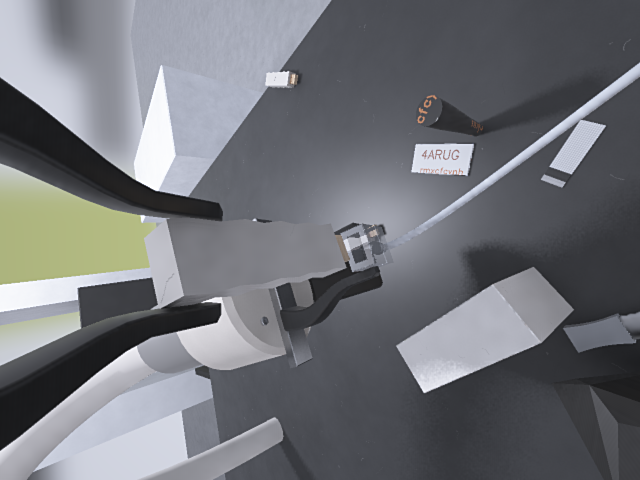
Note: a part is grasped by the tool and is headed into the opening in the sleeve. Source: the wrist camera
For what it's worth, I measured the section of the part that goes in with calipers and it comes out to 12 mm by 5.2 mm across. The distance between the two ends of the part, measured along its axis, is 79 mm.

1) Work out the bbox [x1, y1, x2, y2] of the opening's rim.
[346, 231, 367, 263]

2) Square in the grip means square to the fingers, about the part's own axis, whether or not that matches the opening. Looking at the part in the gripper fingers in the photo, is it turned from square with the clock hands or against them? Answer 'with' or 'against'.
against

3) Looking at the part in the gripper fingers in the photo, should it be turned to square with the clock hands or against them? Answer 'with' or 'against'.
with

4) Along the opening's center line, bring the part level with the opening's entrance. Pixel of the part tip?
[352, 249]

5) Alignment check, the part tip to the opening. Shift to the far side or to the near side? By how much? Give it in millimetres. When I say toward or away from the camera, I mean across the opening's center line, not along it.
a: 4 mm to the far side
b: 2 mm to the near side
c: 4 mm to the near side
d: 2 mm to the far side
b

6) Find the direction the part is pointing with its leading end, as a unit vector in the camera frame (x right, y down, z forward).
[0.57, -0.02, 0.82]

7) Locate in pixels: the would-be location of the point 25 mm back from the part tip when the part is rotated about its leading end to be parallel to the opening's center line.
[307, 249]

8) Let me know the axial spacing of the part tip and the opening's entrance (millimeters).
11

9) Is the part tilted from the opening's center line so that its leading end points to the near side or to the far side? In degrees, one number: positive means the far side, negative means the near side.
0

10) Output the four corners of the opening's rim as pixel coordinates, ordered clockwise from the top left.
[346, 237], [358, 231], [367, 259], [355, 263]

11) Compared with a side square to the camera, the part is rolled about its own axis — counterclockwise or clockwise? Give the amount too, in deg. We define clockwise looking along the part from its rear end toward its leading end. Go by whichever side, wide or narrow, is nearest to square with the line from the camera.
17° counterclockwise

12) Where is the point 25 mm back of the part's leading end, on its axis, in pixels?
[307, 252]

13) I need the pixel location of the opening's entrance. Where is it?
[356, 247]

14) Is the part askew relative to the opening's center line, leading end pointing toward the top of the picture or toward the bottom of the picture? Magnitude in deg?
3° up

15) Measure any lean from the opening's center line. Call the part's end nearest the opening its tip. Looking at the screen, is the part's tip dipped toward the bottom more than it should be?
No

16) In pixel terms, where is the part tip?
[341, 249]

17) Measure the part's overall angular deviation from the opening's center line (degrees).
3
